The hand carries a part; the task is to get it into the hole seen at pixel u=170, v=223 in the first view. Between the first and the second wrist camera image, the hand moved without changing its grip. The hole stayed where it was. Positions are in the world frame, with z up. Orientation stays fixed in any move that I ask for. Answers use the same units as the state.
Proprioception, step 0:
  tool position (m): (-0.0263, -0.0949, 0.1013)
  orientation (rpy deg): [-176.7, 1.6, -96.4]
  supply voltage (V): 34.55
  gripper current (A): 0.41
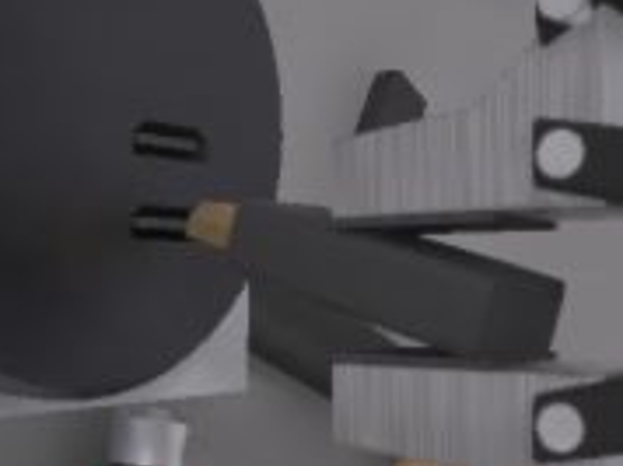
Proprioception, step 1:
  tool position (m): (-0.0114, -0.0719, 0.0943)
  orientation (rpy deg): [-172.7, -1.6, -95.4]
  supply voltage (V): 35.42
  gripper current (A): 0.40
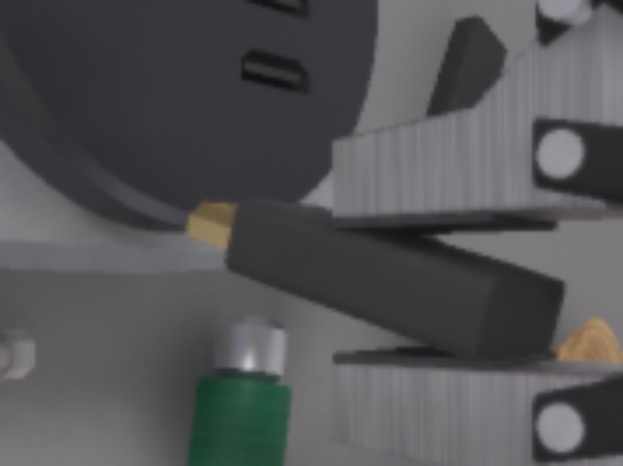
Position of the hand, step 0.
(-0.0263, -0.0949, 0.1013)
